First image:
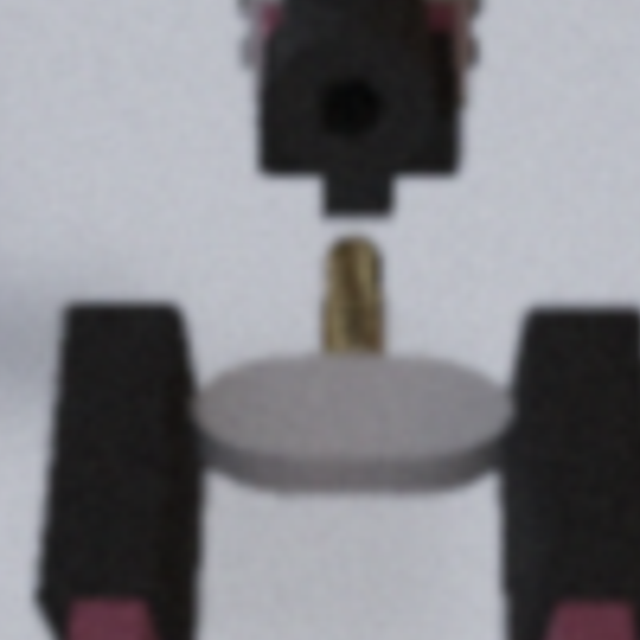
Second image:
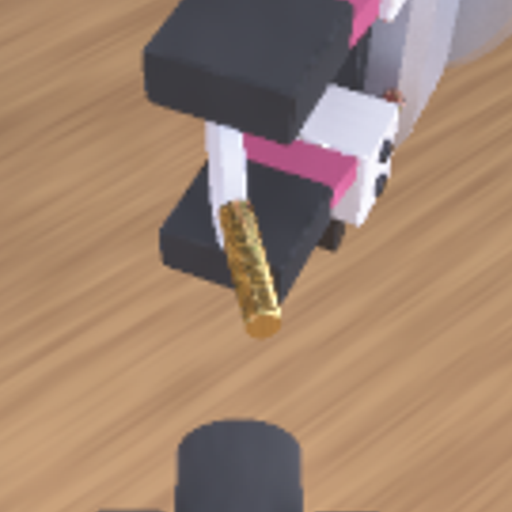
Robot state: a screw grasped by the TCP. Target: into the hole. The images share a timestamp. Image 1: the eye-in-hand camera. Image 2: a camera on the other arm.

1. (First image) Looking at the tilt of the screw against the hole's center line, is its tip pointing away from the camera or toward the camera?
Away
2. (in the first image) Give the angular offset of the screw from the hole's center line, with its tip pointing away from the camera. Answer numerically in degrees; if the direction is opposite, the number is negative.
+11
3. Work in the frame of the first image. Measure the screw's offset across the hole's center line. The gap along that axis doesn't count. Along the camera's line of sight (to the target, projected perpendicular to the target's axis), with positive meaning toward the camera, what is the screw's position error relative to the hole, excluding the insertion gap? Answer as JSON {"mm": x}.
{"mm": -3.7}
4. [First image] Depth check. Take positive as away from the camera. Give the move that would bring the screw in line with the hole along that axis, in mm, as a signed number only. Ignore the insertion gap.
-3.7
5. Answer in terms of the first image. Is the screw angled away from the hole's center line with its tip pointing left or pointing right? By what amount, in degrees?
0°
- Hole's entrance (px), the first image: [352, 108]
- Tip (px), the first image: [353, 259]
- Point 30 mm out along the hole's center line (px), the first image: [350, 261]
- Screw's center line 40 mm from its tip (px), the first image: [352, 463]
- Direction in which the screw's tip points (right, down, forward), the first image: [0.03, -0.49, 0.87]
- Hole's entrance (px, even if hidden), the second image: [239, 456]
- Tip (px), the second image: [263, 326]
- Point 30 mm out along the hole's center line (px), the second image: [240, 296]
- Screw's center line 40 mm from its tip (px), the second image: [219, 149]
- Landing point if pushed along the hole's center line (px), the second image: [264, 457]
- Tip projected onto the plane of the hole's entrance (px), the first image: [355, 138]
